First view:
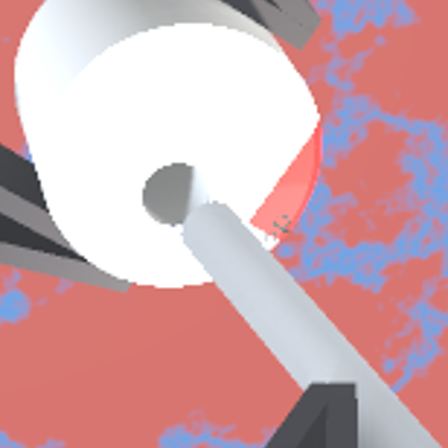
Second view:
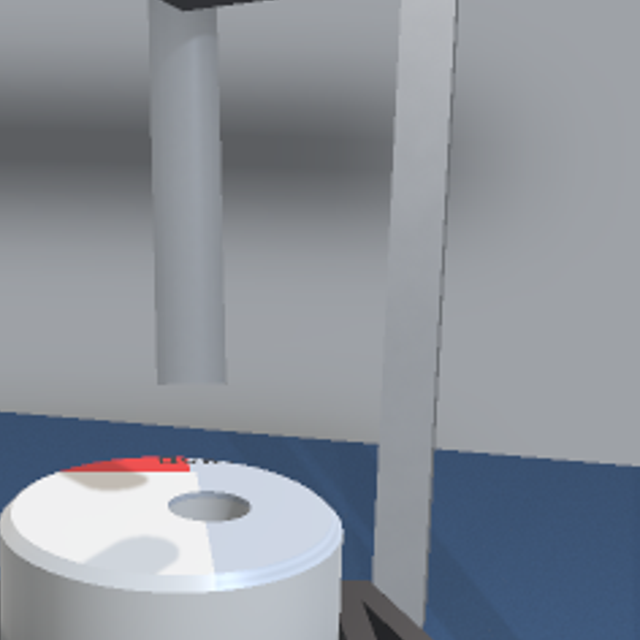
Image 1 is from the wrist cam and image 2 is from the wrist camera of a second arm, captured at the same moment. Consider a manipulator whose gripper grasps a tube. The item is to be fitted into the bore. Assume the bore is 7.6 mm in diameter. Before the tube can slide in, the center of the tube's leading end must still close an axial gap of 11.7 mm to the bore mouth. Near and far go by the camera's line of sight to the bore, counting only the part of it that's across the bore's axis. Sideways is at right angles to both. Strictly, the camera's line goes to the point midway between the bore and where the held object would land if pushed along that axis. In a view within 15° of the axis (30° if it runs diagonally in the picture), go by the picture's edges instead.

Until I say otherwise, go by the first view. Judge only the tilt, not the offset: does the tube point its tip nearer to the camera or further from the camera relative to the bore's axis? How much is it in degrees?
nearer, 14°
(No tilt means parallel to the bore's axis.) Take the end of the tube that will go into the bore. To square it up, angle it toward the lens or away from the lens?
Away from the lens
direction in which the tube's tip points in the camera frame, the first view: [-0.50, -0.48, 0.72]
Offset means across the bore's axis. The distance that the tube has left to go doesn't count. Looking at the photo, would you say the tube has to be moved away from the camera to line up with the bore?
Yes
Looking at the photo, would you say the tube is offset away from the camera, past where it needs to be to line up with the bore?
No
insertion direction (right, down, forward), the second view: [0.00, 0.97, 0.25]
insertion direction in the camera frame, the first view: [-0.27, -0.38, 0.89]
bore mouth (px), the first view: [176, 194]
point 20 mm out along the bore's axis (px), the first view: [213, 275]
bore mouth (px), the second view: [209, 506]
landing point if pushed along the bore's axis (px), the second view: [189, 505]
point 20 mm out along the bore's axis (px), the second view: [213, 294]
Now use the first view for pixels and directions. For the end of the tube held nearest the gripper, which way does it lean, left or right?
right
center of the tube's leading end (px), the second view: [191, 383]
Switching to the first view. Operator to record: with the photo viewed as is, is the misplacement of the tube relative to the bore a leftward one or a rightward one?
Rightward
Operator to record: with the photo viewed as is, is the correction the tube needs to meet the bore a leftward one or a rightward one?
Leftward
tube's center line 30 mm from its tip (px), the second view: [183, 51]
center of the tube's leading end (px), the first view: [207, 226]
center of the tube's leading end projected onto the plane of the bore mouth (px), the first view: [186, 181]
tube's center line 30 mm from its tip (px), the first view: [350, 394]
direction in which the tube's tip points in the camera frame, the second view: [0.02, 1.00, -0.05]
